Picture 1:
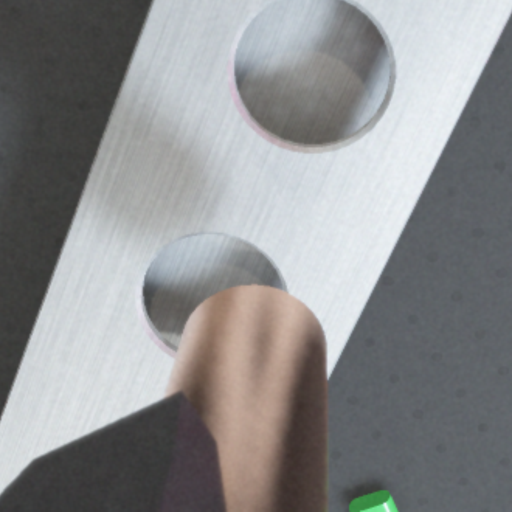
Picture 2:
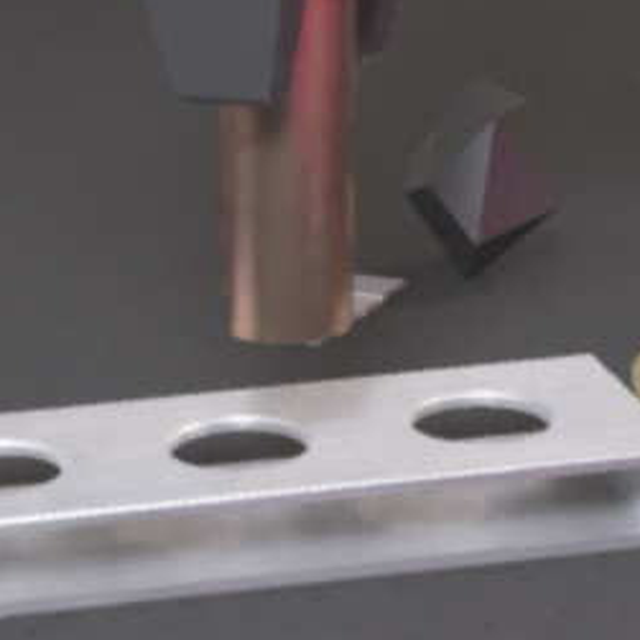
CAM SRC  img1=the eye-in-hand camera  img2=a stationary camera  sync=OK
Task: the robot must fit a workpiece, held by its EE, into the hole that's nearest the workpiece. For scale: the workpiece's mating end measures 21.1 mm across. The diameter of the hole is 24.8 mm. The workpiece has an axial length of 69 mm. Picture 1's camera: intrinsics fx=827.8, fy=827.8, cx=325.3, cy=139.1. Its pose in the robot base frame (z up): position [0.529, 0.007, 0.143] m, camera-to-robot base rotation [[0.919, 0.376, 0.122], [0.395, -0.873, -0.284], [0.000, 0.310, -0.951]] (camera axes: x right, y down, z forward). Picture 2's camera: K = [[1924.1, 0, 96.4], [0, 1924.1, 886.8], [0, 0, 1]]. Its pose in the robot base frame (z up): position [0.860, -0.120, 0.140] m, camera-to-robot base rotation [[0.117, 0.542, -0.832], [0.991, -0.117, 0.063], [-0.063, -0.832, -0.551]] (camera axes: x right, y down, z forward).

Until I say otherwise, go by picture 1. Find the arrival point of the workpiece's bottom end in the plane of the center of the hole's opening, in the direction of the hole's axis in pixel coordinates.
(265, 278)
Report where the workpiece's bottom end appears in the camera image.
(254, 350)
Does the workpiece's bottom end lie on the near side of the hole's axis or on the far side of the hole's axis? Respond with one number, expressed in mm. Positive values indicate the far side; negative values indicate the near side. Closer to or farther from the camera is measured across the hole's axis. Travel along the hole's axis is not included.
-6.4
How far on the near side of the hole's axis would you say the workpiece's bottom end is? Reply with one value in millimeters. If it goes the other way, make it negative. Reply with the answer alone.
+6.4
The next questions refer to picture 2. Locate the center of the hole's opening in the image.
(238, 442)
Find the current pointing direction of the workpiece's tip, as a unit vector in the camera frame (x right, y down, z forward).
[0.06, 0.83, 0.55]
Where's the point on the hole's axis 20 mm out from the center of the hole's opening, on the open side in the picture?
(236, 329)
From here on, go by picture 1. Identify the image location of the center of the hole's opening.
(212, 302)
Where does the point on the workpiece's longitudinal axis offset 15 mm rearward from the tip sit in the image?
(244, 416)
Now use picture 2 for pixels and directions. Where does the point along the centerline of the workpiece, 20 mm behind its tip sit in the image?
(288, 200)
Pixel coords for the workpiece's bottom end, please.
(289, 323)
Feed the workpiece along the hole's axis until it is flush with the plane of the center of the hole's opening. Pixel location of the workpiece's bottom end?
(290, 450)
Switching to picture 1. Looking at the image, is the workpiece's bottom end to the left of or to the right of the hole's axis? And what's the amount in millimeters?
7.9 mm right
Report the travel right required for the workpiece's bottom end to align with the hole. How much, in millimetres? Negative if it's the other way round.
-7.9
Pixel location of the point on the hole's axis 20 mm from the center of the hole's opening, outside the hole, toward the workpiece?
(194, 369)
